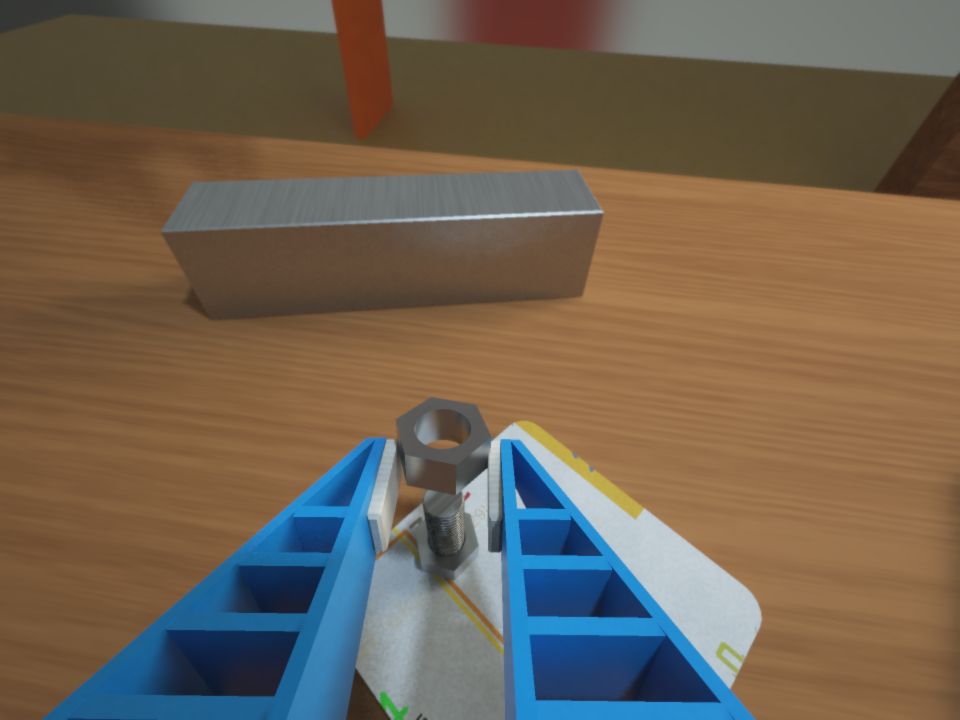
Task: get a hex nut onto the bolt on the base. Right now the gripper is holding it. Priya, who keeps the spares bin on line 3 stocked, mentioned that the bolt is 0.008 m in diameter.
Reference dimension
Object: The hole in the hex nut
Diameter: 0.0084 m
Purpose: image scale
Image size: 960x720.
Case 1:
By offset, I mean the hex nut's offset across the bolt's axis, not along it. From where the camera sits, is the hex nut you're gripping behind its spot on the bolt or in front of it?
In front
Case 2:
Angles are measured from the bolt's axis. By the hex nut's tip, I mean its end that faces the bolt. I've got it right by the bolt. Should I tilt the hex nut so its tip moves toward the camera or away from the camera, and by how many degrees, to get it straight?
Tip away from the camera, 12°
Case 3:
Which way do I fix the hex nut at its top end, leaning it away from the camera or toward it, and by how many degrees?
Toward the camera, 12°
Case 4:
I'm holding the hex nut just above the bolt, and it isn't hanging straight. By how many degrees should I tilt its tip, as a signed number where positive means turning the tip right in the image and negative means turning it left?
3°
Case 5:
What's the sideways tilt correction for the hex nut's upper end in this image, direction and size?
Left, 3°
